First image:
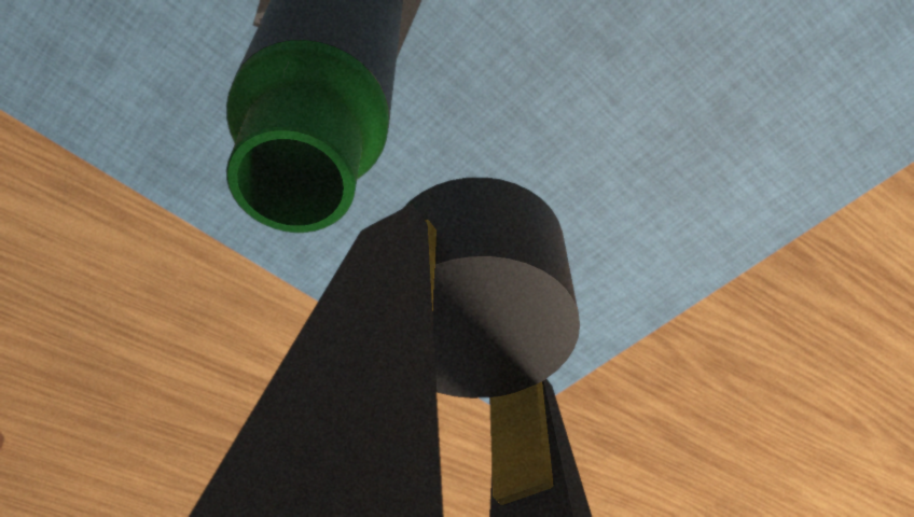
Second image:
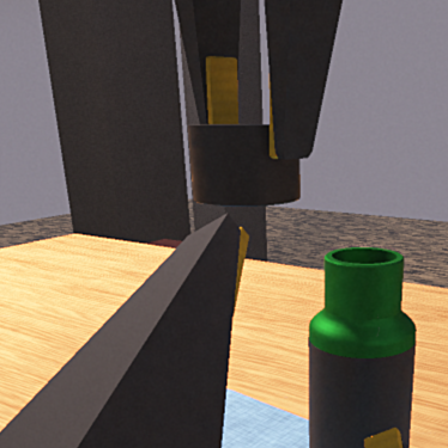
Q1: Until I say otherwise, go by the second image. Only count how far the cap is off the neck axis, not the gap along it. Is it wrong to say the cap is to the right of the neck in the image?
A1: Yes
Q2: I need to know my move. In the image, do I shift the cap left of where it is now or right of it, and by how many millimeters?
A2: Right of it, 31.9 mm
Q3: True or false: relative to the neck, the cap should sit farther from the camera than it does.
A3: True
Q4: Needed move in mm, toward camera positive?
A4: -0.8 mm
